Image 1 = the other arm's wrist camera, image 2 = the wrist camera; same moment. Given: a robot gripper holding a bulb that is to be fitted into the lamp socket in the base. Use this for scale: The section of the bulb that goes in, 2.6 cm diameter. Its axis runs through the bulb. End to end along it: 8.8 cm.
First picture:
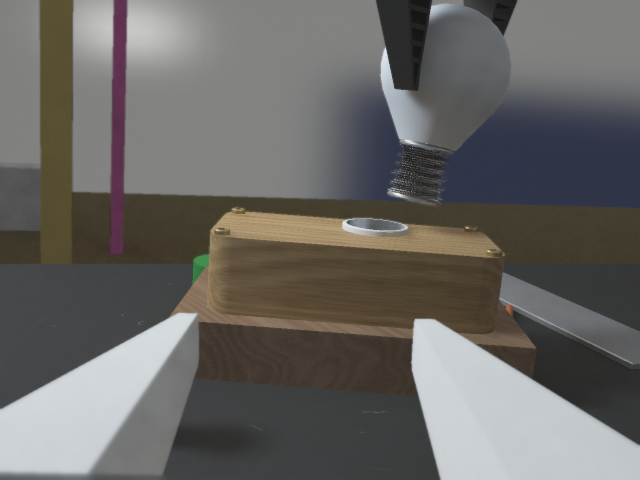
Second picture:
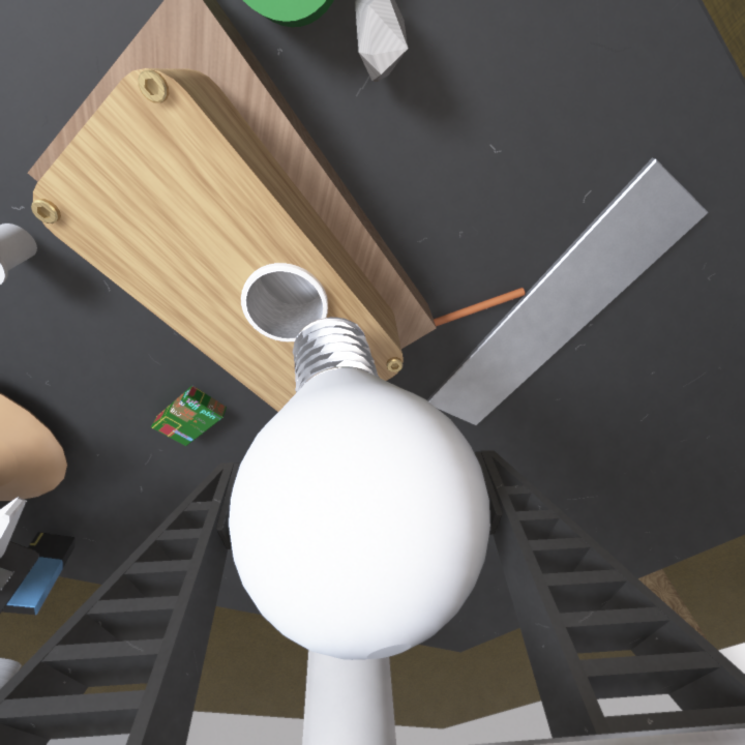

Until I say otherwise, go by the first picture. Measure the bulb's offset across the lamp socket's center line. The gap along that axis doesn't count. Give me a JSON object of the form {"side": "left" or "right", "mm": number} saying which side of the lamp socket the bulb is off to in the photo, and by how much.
{"side": "right", "mm": 16.1}
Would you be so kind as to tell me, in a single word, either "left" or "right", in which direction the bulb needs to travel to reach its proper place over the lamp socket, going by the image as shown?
left
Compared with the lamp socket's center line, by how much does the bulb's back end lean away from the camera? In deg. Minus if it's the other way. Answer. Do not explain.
5
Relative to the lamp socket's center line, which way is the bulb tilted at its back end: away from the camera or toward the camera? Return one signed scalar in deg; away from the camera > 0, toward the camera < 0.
5
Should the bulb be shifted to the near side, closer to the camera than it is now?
Yes
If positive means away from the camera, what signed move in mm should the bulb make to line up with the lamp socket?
-8.6 mm
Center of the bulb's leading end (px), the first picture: (413,200)
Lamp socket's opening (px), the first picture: (375,224)
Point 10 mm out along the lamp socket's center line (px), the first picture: (377,202)
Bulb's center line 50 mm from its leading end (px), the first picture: (439,91)
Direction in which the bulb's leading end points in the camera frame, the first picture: [-0.22, 0.97, 0.13]
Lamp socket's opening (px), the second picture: (285,307)
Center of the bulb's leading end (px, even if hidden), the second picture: (330,346)
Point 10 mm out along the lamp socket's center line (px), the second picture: (281,321)
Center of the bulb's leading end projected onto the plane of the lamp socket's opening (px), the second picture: (331,329)
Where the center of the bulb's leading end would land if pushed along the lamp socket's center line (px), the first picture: (411,224)
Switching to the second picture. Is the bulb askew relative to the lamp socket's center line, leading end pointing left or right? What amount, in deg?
Left, 9°
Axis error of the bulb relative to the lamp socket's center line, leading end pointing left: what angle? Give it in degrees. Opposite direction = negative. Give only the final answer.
9
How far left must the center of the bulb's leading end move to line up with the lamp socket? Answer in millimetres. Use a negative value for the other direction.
17.2
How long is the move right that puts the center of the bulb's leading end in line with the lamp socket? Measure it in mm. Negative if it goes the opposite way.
-17.2
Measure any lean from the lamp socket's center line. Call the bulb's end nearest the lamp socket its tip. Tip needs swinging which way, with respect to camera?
Away from the camera.
